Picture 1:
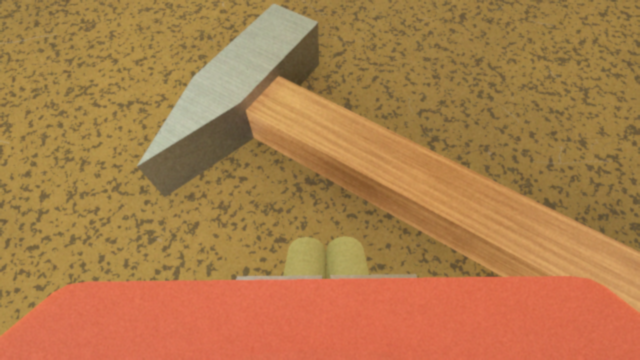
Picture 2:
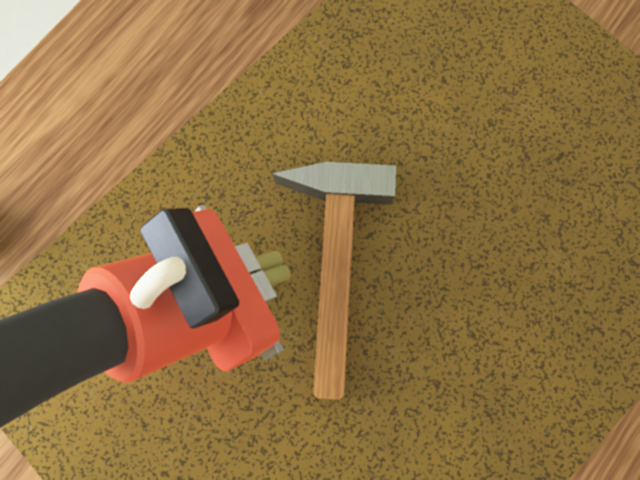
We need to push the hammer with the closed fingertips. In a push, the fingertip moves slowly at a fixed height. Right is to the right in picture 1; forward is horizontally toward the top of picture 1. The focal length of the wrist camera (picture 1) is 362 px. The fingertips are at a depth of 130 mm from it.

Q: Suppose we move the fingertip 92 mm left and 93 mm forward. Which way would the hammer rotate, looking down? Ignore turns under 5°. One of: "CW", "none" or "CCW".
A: CW
